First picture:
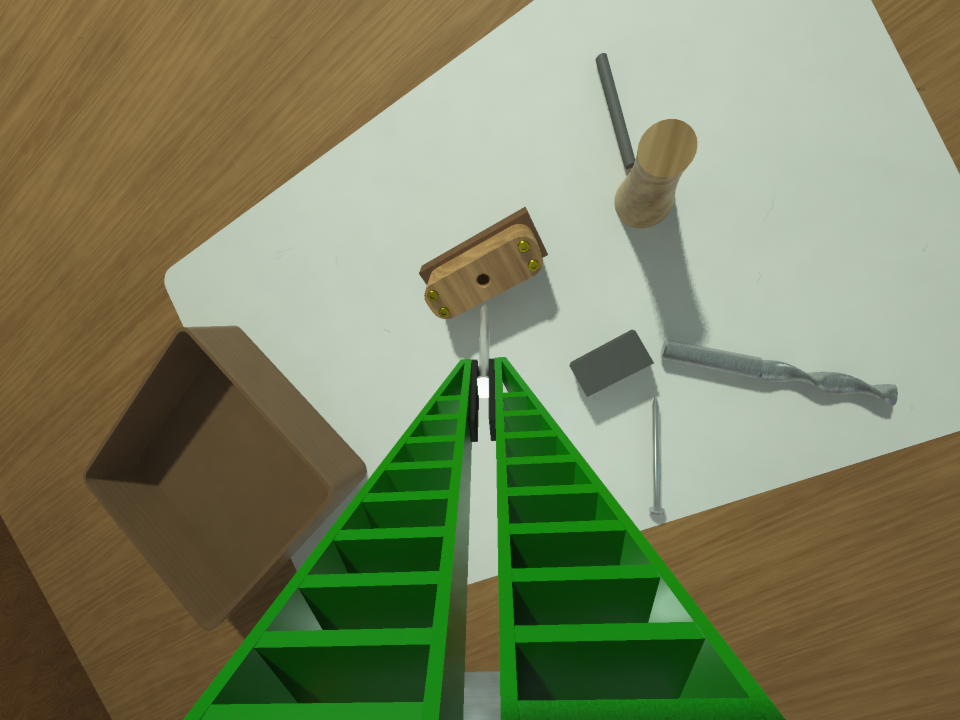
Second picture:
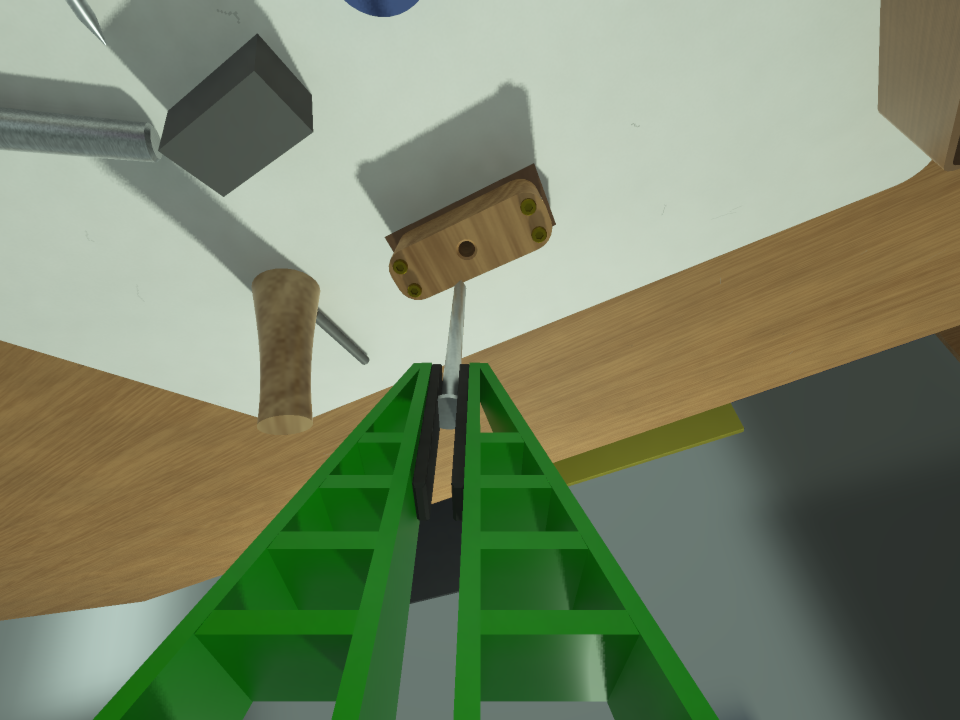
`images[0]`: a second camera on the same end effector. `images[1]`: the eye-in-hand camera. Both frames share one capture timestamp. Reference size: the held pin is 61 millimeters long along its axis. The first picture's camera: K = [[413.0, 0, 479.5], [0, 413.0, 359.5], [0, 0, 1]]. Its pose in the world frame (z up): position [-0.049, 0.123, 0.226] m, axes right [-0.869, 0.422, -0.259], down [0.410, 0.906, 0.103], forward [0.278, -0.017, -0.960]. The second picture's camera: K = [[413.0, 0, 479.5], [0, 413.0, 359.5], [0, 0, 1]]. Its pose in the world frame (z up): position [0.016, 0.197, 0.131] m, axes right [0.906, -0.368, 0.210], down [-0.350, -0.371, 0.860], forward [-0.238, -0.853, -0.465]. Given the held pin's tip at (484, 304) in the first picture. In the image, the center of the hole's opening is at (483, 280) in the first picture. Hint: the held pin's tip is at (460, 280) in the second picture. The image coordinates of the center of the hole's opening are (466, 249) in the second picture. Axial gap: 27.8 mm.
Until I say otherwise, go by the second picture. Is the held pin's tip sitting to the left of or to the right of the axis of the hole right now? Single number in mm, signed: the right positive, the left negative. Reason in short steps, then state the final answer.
Tip at (460, 280), hole at (466, 249)
Gap along the axis ≈ 27.8 mm
Pushed straight in, it lands at (463, 249)
Its miss has a component of 2.9 px to the left
Scale that way ≈ 2.76 px/mm
Offset = 2.9 / 2.76 = 1.1 mm
=> -1.1

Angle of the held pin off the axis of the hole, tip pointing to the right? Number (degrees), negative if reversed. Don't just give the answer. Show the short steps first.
Tip at (460, 280)
50 mm back along its center line: (451, 378)
If it were straight, that would be at (451, 378)
The difference has a component of 0.1 px to the left
At about 4.82 px/mm, that's 0.1 / 4.82 = 0.0 mm
Its tail end leans asin(0.0 / 50) = 0° that way
=> 0
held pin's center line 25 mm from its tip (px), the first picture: (484, 332)
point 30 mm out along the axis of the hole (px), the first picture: (482, 306)
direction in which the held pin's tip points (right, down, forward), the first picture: [0.02, -0.54, 0.84]
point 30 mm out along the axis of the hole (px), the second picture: (464, 283)
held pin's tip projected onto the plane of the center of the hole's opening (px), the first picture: (485, 280)

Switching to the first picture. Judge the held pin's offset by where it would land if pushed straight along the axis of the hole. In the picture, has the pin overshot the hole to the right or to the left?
It has overshot to the right.

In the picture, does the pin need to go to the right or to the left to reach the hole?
It needs to go to the left.
